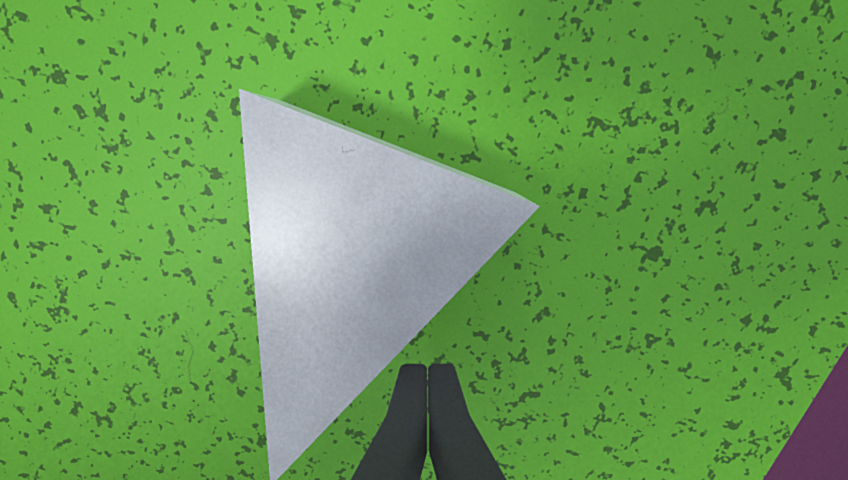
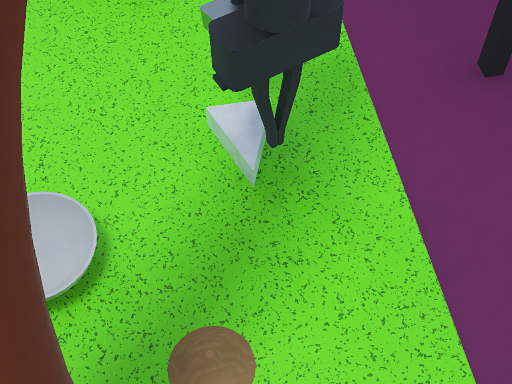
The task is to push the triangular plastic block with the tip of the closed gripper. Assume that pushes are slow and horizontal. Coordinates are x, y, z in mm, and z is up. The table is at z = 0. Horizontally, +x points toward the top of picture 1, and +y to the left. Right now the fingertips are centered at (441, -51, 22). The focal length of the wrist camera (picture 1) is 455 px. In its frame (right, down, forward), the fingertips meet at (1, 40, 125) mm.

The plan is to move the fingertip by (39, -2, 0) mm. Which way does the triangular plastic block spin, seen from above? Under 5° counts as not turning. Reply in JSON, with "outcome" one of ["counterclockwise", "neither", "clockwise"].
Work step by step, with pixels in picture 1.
The push goes from (427, 384) to (434, 247).
In picture 1, it goes mostly up.
The center of mass is at (356, 259). Projected to the push's height, it's at (352, 266).
The push's line passes right of the center of mass.
Pushing up, right of the center of mass, turns it counterclockwise.
Answer: {"outcome": "counterclockwise"}

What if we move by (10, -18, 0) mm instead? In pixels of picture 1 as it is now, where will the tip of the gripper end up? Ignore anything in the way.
(494, 350)

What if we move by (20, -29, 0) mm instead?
(538, 315)

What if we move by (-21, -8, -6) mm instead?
(452, 439)

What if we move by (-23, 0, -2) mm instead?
(427, 453)

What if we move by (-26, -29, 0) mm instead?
(528, 468)
